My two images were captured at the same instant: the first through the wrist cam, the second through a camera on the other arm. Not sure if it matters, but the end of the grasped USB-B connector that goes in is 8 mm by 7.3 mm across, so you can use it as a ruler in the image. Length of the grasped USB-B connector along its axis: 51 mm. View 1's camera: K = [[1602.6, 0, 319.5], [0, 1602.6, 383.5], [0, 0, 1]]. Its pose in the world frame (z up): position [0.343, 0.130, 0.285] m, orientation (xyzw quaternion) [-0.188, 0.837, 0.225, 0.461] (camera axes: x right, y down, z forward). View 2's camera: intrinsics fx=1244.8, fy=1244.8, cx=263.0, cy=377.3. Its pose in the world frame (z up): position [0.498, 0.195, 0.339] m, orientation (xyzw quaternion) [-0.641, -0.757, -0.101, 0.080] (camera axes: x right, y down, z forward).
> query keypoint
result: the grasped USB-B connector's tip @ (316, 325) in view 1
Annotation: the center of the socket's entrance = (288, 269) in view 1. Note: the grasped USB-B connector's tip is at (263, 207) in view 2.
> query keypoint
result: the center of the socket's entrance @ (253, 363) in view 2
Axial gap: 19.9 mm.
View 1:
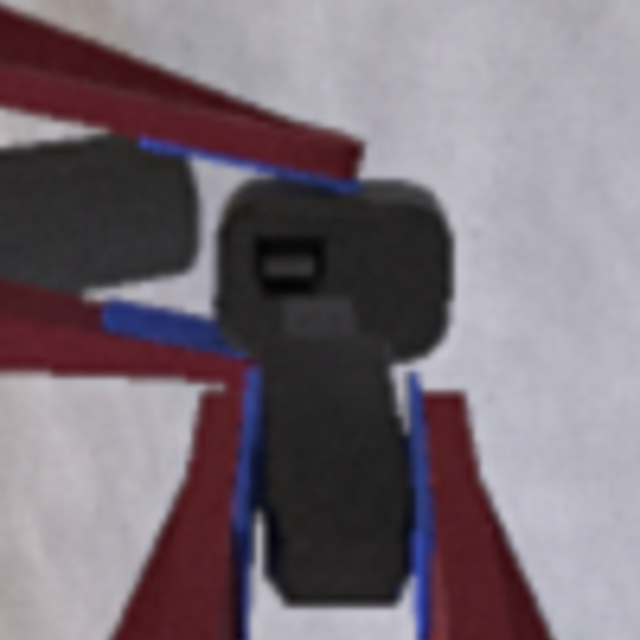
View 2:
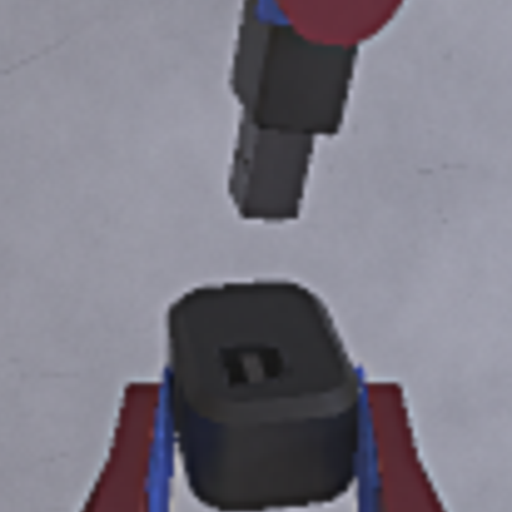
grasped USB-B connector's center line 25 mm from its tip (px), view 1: (328, 432)
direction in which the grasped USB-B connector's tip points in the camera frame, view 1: [-0.05, -0.49, 0.87]
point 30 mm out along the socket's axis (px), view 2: (257, 143)
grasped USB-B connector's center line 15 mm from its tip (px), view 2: (287, 86)
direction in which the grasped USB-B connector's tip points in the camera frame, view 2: [-0.18, 0.86, 0.48]
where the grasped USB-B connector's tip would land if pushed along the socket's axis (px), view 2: (260, 345)
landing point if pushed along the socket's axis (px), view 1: (317, 282)
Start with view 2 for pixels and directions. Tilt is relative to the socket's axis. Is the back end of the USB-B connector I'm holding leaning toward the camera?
No.
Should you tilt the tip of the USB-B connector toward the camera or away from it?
away
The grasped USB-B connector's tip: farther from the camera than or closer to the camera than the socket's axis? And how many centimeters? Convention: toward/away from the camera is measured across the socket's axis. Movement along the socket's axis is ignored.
0.4 cm farther
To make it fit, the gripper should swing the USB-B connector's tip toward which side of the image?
Right
